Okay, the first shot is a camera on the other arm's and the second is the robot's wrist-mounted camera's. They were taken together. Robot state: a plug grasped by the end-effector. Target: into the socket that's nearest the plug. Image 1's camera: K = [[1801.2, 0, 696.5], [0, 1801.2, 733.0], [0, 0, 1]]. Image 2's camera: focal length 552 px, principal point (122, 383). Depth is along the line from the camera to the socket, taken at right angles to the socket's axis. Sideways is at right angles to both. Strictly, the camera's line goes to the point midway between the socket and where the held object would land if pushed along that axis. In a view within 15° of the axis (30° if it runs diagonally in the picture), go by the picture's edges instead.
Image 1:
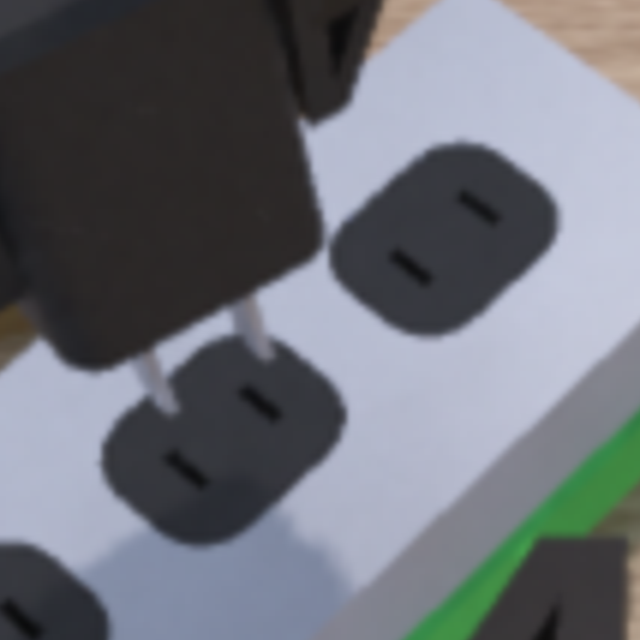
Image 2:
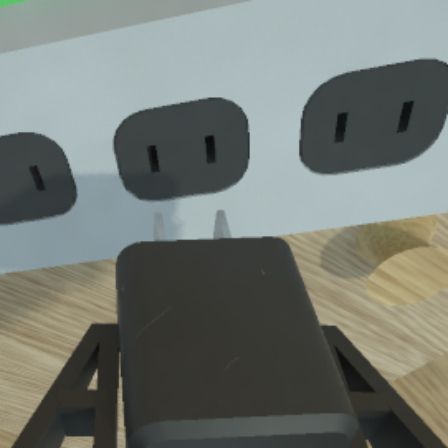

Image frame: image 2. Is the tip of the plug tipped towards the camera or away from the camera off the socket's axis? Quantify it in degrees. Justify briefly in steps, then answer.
Tip at (187, 223)
50 mm back along its center line: (229, 420)
If it were straight, that would be at (202, 437)
The difference has a component of 13.3 px towards the camera
At about 3.05 px/mm, that's 13.3 / 3.05 = 4.4 mm
Its back end leans asin(4.4 / 50) = 5° that way, so its tip points away from the camera
=> 5 degrees away
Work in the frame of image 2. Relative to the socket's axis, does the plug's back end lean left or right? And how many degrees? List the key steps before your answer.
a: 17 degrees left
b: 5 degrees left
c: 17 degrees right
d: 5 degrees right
Tip at (187, 223)
50 mm back along its center line: (229, 420)
If it were straight, that would be at (202, 437)
The difference has a component of 27.5 px right
At about 6.52 px/mm, that's 27.5 / 6.52 = 4.2 mm
Its back end leans asin(4.2 / 50) = 5° that way, so its tip points left
=> d
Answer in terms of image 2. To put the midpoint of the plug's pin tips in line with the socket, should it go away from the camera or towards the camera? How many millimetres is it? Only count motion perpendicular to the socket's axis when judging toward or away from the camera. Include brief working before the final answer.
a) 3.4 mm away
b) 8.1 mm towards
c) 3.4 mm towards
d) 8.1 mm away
Image 2: tip at (187, 223), socket at (181, 154)
Image 1: tip at (207, 370), socket at (223, 436)
Let g be the gap along the axis, d the offset away from image 2's camera, and s the offset to the right in image 2
s ≈ 0.3 mm
In image 2 it looks 13.4 mm out along the axis: 0.57 g + 0.82 d = 13.4
In image 1 it looks 7.5 mm out along the axis: 0.54 g - 0.79 d + 0.29 s = 7.5
Solving: g = 18.7 mm, d = 3.4 mm
=> c
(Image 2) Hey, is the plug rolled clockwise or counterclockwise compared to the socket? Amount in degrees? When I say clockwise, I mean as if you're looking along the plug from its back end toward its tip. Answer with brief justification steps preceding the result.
Across its tip, its midline runs from (153, 224) to (221, 222)
Matched to the socket, that would run from (154, 230) to (221, 216)
So it's rolled about 11° clockwise
=> 11 degrees clockwise
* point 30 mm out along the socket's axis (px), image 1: (160, 297)
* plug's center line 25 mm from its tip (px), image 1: (151, 214)
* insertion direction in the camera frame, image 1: [-0.01, 0.36, 0.93]
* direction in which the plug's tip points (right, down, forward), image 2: [-0.05, -0.78, 0.63]
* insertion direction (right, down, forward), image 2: [0.02, -0.84, 0.55]
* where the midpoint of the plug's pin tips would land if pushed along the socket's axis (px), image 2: (183, 167)
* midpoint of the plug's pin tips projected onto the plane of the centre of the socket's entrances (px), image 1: (243, 451)
